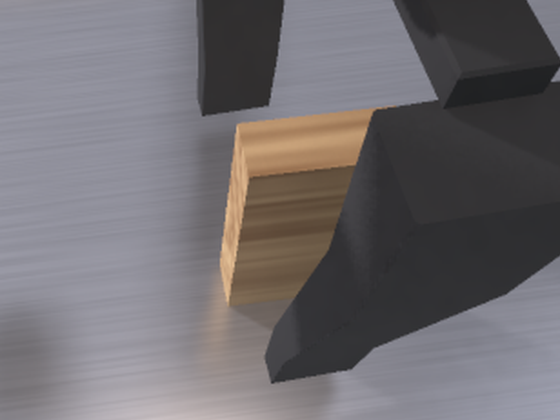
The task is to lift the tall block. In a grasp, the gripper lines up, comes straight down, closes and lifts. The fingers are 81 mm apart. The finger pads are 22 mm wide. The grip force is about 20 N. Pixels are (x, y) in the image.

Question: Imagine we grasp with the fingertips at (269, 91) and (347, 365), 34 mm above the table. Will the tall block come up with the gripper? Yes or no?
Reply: Yes
